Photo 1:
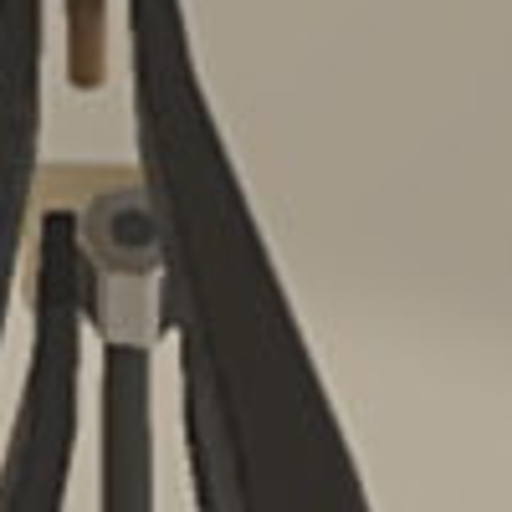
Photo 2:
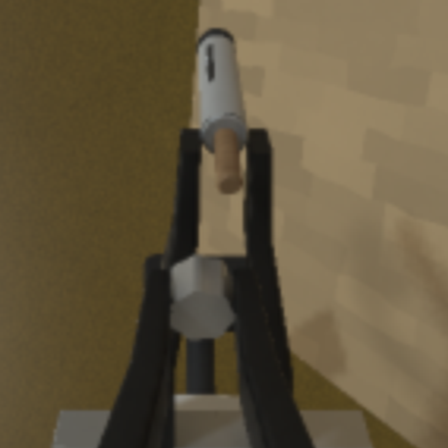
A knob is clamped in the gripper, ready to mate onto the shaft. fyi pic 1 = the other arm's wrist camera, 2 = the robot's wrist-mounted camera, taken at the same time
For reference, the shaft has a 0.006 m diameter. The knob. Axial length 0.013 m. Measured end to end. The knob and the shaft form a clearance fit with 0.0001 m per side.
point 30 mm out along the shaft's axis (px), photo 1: [88, 223]
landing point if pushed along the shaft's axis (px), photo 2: [200, 274]
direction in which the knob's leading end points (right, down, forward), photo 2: [-0.01, -0.52, 0.86]
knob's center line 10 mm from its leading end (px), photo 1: [132, 281]
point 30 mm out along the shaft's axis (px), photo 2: [237, 273]
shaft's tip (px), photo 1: [86, 80]
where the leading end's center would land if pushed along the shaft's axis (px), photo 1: [133, 221]
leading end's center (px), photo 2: [200, 278]
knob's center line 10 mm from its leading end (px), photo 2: [201, 307]

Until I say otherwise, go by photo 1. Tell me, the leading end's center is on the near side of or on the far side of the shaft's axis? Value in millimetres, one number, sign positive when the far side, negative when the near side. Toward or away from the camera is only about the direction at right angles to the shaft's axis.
-25

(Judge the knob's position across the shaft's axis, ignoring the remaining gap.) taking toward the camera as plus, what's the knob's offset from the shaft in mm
+25 mm
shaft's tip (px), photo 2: [229, 185]
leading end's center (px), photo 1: [133, 228]
